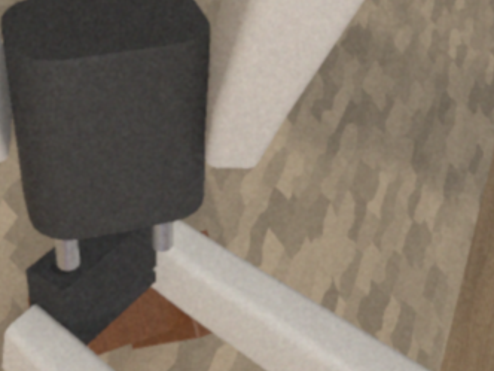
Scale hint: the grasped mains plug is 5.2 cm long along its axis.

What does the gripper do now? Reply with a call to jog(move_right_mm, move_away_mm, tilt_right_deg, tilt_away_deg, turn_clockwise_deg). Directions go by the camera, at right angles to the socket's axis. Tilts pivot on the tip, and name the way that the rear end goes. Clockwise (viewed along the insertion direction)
jog(-4.3, 8.8, 1, -3, -36)
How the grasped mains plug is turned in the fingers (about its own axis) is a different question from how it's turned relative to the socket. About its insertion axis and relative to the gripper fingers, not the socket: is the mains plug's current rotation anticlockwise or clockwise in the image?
anticlockwise
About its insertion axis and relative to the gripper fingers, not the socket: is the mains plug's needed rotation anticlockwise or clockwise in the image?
clockwise
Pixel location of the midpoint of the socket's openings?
(94, 239)
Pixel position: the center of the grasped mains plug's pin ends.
(116, 255)
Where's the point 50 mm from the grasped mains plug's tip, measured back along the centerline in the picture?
(105, 29)
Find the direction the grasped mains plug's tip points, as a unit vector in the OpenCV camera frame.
[0.00, 0.78, 0.62]
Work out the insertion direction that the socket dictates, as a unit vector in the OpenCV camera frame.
[-0.03, 0.75, 0.67]
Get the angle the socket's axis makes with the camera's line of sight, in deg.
44°
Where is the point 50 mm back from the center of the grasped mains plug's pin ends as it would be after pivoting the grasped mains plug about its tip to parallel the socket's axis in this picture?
(112, 38)
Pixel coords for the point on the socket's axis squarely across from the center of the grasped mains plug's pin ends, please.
(93, 224)
